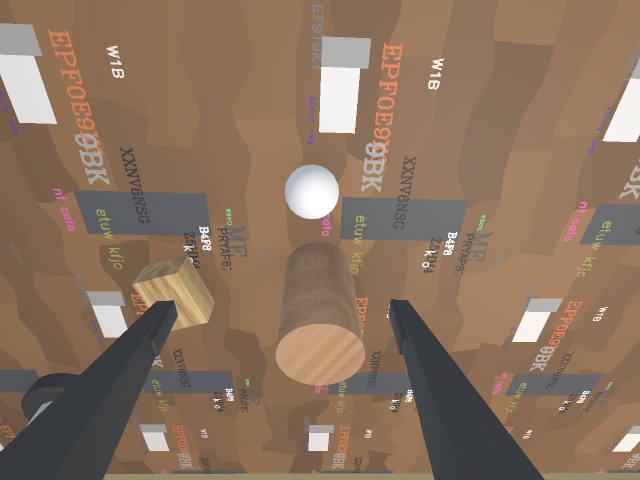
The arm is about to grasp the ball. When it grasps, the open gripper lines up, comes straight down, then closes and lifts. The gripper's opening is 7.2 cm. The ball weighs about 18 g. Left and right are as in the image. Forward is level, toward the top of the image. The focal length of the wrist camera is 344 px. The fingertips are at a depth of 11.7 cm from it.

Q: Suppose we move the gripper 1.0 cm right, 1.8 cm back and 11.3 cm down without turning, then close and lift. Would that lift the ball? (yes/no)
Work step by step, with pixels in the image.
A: Open fingertips: (258, 209) and (369, 210)
Their height above the table: 4.6 cm
Way in: clear.
Between the pads: nothing. They close 0.8 cm short of it.
Answer: no

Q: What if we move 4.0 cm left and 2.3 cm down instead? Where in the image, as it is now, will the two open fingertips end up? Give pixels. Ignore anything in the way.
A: (94, 268) and (278, 268)

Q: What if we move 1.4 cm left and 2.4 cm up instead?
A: (96, 367) and (356, 365)

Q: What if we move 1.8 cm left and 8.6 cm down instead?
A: (197, 201) and (328, 201)
